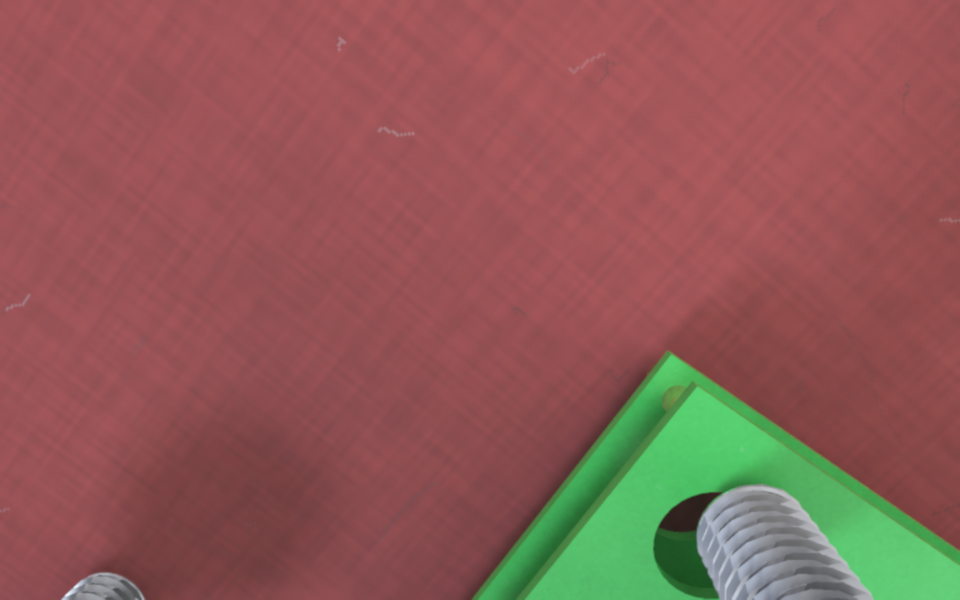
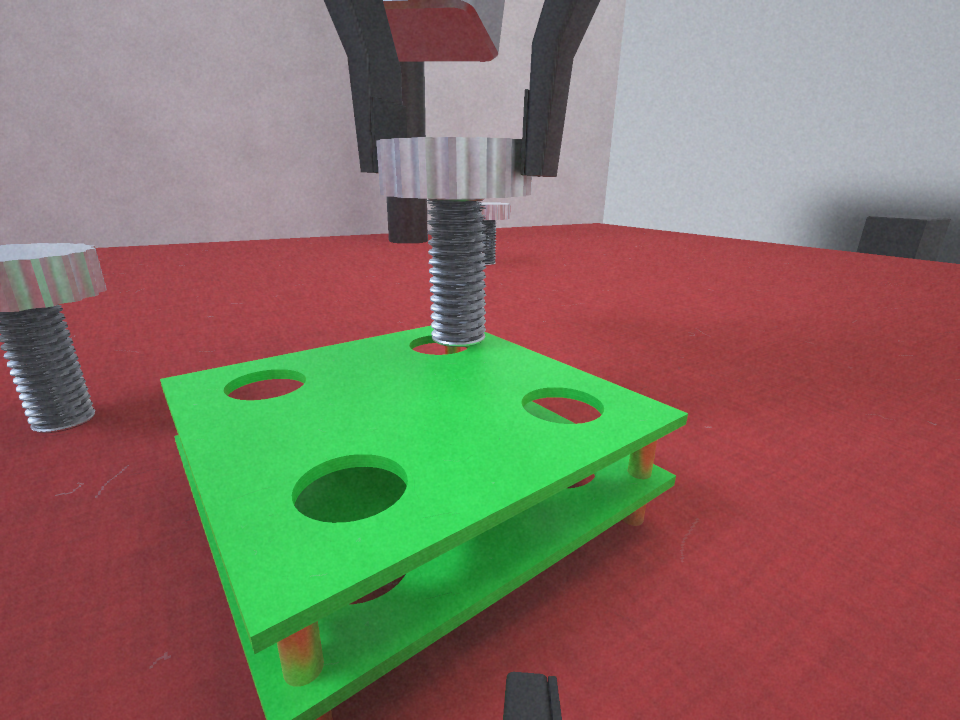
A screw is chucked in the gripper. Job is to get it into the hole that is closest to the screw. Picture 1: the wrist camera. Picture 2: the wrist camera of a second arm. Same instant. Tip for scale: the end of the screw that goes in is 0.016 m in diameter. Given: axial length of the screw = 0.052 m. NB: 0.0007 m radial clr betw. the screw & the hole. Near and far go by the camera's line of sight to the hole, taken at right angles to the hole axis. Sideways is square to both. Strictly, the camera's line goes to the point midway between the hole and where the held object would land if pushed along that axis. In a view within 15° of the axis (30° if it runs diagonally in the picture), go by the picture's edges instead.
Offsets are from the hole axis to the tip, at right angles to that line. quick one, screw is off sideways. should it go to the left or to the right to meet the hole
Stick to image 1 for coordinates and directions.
to the left
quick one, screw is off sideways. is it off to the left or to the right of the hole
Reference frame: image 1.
to the right
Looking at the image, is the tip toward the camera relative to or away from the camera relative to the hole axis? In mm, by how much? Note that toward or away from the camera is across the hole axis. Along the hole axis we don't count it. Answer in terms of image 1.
Toward, 0.4 mm
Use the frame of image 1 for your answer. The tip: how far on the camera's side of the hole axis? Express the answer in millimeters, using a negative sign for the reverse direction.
0.4
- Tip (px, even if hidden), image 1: (750, 532)
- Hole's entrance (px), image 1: (713, 546)
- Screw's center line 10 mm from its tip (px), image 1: (778, 577)
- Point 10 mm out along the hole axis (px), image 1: (736, 590)
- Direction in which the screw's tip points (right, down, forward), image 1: [0.06, -0.23, 0.97]
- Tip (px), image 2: (458, 338)
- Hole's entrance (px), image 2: (439, 344)
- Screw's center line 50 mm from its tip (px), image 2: (455, 148)
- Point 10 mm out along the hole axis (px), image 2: (439, 310)
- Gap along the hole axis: 1.3 mm
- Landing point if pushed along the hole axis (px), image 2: (458, 342)
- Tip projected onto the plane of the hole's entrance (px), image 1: (747, 526)
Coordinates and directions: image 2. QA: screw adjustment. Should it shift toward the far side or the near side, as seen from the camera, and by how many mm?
Near side, 1.3 mm
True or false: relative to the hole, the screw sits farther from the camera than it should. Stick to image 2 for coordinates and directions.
True
